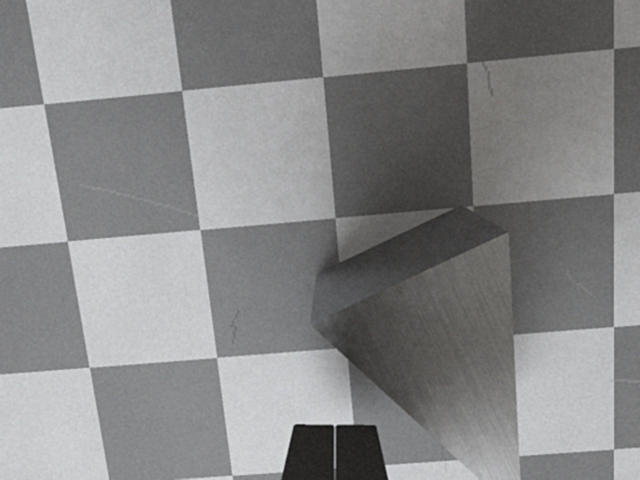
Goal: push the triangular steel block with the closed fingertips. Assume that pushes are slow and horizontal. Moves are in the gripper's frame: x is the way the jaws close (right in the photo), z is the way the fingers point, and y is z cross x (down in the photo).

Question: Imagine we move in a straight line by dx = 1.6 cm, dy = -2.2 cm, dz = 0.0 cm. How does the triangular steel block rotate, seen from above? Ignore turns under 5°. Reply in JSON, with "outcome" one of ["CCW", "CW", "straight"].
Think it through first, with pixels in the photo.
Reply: The push goes from (334, 474) to (421, 364).
In the photo, it goes mostly up.
The center of mass is at (430, 328). Projected to the push's height, it's at (438, 344).
The push's line passes through the center of mass.
Pushing up, through the center of mass, slides it with almost no turn.
Answer: {"outcome": "straight"}

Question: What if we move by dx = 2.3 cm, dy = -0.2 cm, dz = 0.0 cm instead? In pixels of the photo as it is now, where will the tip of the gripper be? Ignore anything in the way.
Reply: (460, 468)

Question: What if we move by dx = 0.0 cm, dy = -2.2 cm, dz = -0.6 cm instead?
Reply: (334, 378)
